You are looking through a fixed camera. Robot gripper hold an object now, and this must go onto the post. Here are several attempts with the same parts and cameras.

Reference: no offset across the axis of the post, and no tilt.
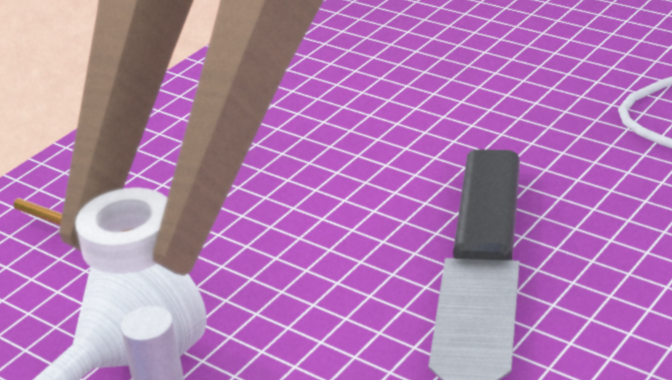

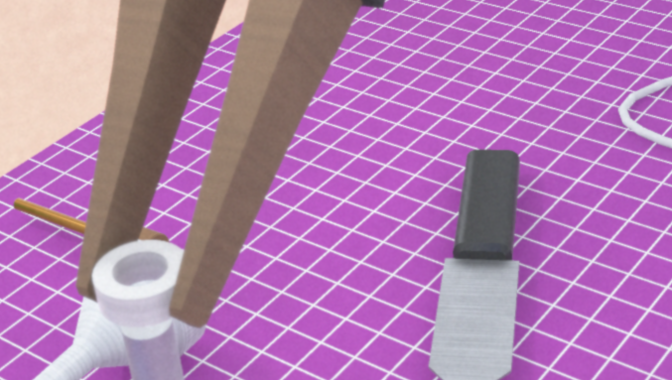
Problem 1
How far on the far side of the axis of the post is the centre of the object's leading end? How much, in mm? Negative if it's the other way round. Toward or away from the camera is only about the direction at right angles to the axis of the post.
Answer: -4.4
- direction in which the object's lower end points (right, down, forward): [0.09, 0.84, 0.54]

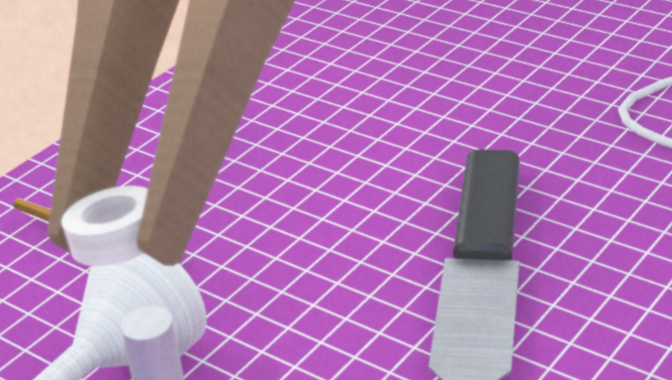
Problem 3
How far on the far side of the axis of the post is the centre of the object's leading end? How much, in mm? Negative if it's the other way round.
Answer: 1.5
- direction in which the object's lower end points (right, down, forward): [0.19, 0.88, 0.43]
